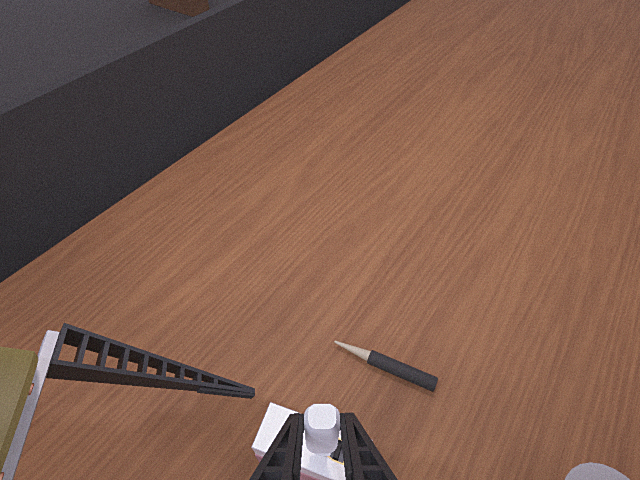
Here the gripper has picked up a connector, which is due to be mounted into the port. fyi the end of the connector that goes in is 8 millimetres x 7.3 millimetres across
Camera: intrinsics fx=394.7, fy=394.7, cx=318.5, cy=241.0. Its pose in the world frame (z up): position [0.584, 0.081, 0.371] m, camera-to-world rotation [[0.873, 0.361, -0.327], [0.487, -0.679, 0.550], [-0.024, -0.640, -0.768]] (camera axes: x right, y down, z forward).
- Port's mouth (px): (337, 449)
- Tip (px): (321, 445)
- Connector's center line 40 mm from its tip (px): (322, 419)
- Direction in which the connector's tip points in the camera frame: [0.00, 0.63, 0.78]

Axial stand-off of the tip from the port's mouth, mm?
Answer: Can't tell exactly when looking along the axis: roughly 0 to 21 mm. A side view would help.
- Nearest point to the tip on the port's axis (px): (337, 444)
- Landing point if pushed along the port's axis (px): (321, 450)

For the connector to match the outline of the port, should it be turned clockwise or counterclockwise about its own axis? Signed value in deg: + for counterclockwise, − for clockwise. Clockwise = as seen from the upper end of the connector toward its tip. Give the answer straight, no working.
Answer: -20

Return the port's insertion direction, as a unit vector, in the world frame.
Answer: [0.00, 0.00, -1.00]

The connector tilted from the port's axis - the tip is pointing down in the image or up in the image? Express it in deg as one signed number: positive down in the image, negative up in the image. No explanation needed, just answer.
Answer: -1

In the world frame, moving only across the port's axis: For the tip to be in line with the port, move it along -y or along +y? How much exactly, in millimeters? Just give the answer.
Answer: +y, 3.6 mm

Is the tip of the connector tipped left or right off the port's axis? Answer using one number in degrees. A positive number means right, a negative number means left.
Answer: -1

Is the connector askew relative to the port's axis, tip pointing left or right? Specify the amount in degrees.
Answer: Left, 1°

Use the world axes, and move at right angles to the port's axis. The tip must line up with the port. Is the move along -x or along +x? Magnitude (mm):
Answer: +x, 5.9 mm
